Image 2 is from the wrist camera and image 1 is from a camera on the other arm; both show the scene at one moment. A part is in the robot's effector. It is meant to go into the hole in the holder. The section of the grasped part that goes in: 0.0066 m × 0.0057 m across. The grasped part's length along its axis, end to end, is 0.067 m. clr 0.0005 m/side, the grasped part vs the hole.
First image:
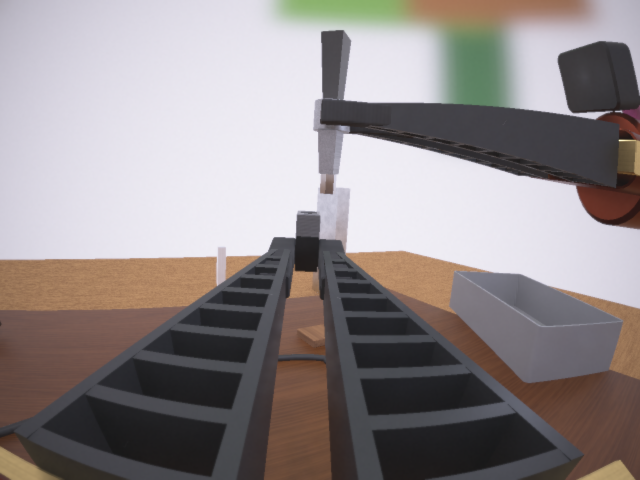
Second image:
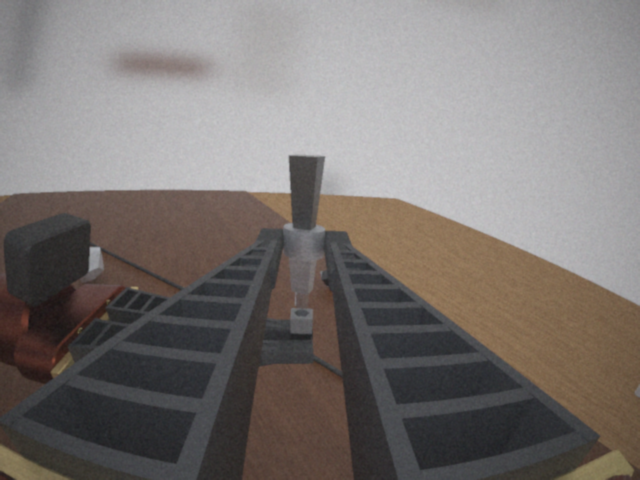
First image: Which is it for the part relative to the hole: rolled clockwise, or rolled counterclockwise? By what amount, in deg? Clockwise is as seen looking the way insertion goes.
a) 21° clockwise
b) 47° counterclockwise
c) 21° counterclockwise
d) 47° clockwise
a

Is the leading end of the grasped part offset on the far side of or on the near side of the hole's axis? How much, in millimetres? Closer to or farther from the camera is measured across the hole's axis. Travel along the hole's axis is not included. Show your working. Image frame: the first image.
The first image: tip at [327, 193], hole at [308, 212]
The second image: tip at [301, 305], hole at [301, 312]
Let g be the gap along the axis, d the offset away from the first image's camera, and s the offset to the right in the first image
s ≈ 7.3 mm
In the first image it looks 8.1 mm out along the axis: 0.99 g + 0.14 d = 8.1
In the second image it looks -0.1 mm across the axis (right is positive): 1.0 d - 0.03 s = -0.1
Solving: g = 8.2 mm, d = 0.1 mm
Answer: 0.1 mm to the far side

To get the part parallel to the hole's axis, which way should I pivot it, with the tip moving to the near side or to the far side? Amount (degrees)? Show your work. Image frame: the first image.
Tip at [327, 193]
50 mm back along its center line: [334, 73]
If it were straight, that would be at [334, 73]
The difference has a component of 0.0 px to the near side
At about 0.66 px/mm, that's 0.0 / 0.66 = 0.0 mm
Its back end leans asin(0.0 / 50) = 0° that way
Answer: 0°
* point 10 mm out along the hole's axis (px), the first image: [310, 188]
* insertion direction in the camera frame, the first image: [-0.06, 0.97, 0.22]
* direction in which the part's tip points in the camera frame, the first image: [-0.06, 0.97, 0.22]
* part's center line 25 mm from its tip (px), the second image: [303, 255]
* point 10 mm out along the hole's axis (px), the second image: [302, 295]
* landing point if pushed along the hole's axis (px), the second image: [301, 320]
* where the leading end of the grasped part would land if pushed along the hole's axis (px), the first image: [326, 213]
